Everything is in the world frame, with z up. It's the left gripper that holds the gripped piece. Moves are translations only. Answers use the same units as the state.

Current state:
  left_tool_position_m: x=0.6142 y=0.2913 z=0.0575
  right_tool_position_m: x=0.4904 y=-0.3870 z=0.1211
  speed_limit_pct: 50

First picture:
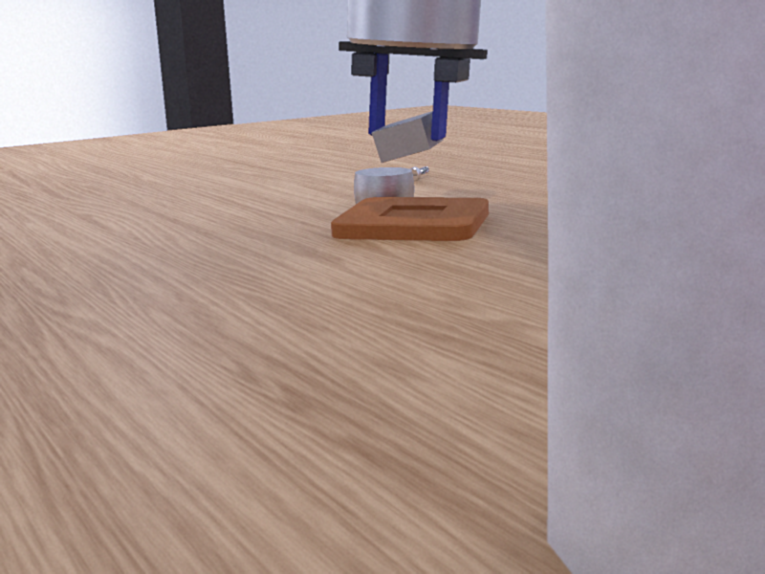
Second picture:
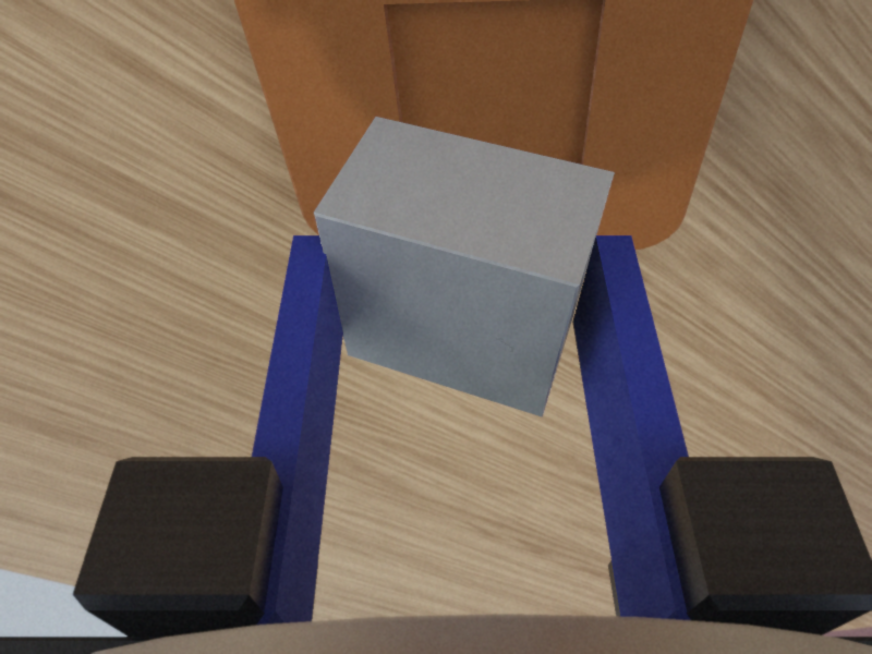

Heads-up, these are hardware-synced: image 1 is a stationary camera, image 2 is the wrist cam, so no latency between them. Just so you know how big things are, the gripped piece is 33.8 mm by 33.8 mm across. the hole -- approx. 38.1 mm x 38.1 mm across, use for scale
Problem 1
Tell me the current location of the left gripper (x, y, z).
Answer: x=0.6142 y=0.2913 z=0.0575
